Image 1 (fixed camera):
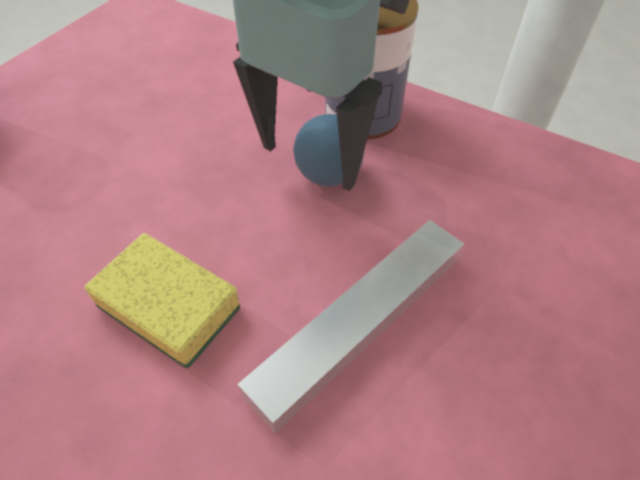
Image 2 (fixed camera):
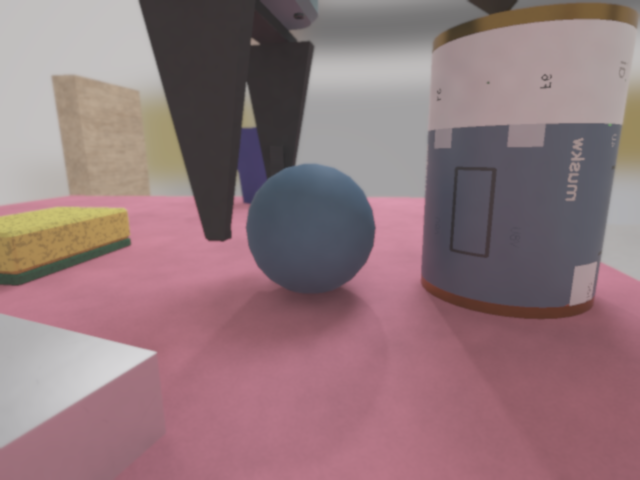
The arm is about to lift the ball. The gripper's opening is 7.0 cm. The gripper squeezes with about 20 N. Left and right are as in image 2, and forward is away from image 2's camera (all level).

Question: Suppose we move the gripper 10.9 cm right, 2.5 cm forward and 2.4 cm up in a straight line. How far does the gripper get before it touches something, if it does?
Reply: About 1.6 cm
